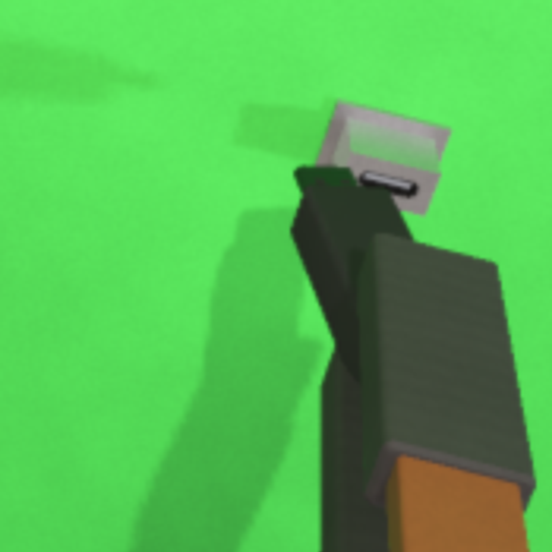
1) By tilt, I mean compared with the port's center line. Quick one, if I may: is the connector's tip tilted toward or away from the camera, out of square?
Toward

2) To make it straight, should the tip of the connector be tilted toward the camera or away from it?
The tip should be tilted 6° away from the camera.

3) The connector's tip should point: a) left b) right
b

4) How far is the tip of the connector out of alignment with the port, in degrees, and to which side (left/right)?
14 degrees, left

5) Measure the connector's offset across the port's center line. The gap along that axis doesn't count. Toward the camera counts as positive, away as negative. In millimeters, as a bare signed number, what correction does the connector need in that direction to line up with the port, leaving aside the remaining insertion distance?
-8.9

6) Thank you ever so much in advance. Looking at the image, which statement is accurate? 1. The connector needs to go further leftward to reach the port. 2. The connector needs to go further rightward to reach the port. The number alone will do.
2
